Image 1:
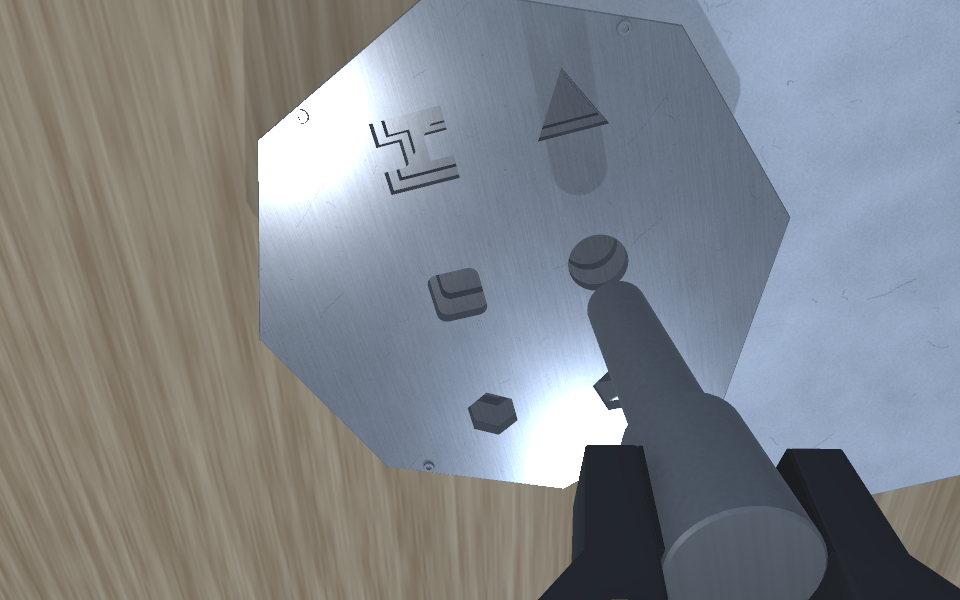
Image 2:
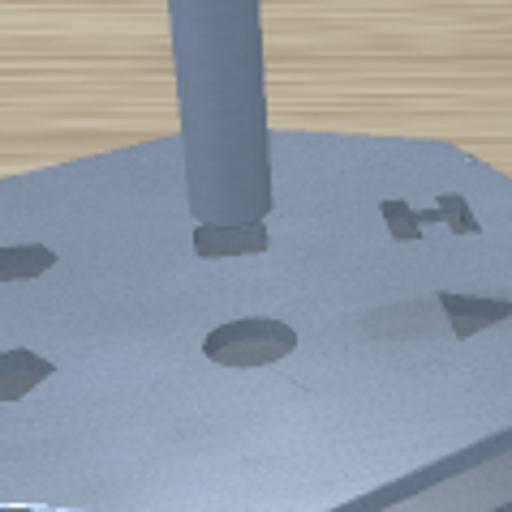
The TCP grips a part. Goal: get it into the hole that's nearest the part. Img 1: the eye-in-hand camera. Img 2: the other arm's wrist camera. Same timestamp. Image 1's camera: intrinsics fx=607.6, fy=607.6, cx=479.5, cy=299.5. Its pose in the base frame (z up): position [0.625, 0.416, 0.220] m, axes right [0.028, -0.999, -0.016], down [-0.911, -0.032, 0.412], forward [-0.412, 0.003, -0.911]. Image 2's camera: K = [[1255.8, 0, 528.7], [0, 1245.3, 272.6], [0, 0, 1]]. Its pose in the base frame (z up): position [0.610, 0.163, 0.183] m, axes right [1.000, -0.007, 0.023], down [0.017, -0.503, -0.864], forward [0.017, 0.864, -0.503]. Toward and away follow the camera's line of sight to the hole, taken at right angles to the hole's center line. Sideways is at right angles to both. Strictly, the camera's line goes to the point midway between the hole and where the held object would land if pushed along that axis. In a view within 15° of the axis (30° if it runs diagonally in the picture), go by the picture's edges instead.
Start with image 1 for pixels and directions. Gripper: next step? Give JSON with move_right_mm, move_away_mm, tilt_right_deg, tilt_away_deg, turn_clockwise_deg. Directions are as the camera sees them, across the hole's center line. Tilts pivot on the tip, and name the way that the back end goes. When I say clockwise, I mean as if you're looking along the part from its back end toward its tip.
{"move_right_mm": 0.5, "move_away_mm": -0.9, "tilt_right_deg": -1, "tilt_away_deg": 1, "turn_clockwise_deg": 0}
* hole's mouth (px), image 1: [598, 263]
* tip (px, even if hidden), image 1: [615, 306]
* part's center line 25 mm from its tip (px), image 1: [636, 349]
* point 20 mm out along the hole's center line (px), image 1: [609, 288]
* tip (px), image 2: [231, 211]
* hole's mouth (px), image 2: [250, 342]
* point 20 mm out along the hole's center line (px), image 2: [241, 258]
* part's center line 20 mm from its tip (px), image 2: [223, 116]
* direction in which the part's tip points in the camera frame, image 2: [-0.05, 0.86, 0.51]
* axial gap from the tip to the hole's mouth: 31 mm
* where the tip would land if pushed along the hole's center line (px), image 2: [245, 342]
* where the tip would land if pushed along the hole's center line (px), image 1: [597, 266]
